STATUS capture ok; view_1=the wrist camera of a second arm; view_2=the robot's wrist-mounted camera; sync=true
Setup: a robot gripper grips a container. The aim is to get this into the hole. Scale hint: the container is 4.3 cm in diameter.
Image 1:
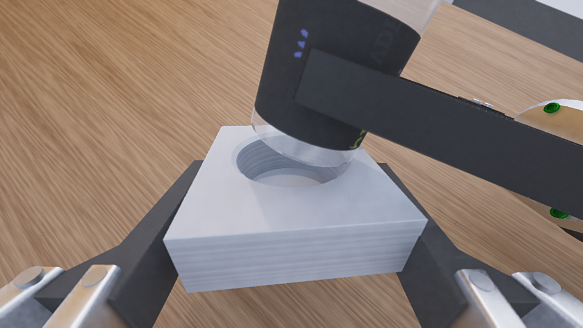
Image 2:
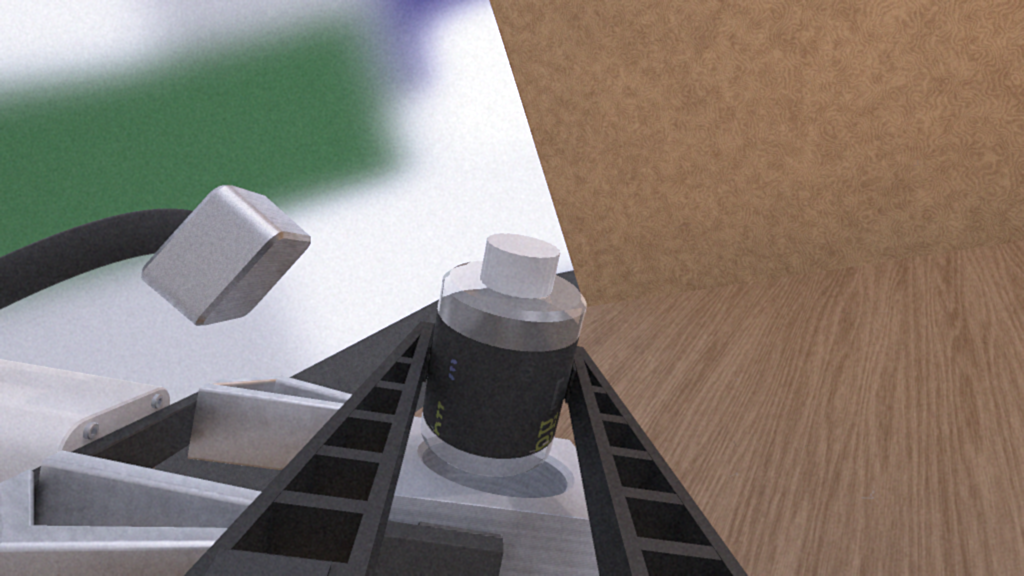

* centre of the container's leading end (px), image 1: [301, 138]
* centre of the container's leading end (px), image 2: [485, 436]
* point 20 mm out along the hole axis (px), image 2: [508, 404]
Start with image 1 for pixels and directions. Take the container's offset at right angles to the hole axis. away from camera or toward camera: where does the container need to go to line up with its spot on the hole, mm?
away from camera, 5.3 mm
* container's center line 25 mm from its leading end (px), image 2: [499, 369]
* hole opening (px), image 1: [291, 151]
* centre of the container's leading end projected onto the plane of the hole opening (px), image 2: [480, 463]
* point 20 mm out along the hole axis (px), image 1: [291, 108]
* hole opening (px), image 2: [496, 461]
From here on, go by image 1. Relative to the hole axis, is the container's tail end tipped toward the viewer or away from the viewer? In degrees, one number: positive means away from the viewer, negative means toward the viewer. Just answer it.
-1
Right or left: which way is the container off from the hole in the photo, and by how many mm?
Right, 4.4 mm
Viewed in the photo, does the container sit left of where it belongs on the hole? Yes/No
No
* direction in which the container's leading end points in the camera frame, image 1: [-0.32, 0.80, 0.51]
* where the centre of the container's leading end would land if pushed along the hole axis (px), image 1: [301, 157]
